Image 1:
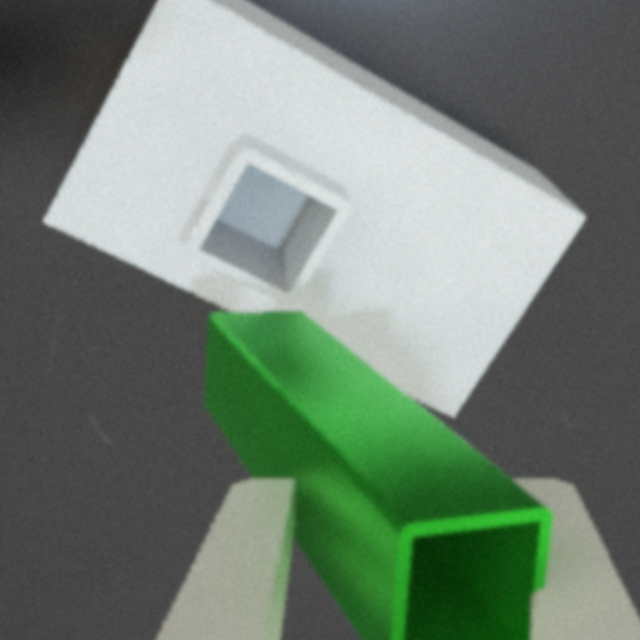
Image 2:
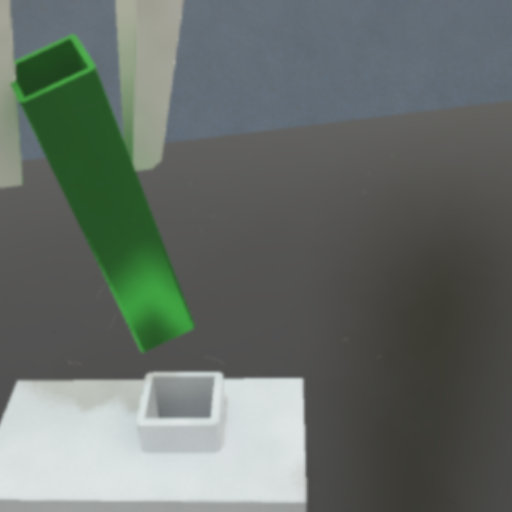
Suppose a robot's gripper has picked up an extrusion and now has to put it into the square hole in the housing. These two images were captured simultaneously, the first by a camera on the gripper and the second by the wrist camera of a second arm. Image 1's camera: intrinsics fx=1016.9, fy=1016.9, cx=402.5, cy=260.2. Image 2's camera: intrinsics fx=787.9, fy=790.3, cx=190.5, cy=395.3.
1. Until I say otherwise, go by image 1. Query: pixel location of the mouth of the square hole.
[268, 229]

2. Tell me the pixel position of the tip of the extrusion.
[255, 359]

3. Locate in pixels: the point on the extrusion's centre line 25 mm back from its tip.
[307, 416]

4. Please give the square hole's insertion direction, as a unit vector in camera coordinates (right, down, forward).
[-0.15, -0.34, 0.93]

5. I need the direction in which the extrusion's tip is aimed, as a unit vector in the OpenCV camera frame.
[-0.40, -0.20, 0.90]

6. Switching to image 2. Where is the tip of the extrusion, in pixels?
[159, 321]

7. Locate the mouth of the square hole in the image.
[180, 396]

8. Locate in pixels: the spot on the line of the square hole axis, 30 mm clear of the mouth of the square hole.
[168, 293]

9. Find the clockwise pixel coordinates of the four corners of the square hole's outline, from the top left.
[152, 376], [215, 375], [210, 418], [144, 418]

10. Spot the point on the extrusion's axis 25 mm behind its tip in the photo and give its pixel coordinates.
[127, 249]

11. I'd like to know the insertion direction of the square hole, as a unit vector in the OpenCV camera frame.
[0.08, 0.76, 0.65]

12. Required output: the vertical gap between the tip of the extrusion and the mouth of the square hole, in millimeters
11.6

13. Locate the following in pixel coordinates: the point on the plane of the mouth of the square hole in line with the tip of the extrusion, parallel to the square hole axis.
[163, 357]

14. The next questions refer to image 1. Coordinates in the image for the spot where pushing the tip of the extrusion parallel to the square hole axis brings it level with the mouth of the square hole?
[254, 328]

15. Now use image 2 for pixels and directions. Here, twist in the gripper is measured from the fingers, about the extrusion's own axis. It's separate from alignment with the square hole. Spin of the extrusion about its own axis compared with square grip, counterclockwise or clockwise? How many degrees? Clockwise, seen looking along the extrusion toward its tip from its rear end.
5° clockwise

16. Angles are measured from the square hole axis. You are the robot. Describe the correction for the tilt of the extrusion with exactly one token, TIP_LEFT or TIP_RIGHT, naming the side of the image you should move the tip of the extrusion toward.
TIP_LEFT

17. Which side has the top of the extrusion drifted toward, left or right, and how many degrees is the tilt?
Left, 11°

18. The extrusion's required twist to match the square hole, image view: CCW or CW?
CW

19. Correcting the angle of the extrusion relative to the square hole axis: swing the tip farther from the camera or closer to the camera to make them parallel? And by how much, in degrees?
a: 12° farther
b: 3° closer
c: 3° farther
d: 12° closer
d

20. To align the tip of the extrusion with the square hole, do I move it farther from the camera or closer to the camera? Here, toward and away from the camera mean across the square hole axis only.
closer

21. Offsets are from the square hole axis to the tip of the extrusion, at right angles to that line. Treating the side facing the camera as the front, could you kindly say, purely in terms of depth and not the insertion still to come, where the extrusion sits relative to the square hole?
Behind it

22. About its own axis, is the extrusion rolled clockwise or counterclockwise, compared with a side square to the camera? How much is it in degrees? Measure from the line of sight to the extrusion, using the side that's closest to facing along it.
3° counterclockwise

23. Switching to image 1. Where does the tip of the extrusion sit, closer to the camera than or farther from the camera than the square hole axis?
farther

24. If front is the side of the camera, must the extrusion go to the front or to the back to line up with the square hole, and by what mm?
To the front, 16.5 mm.

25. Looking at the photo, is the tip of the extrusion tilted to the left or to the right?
To the left.

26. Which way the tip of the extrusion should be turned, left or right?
It should be turned to the right.
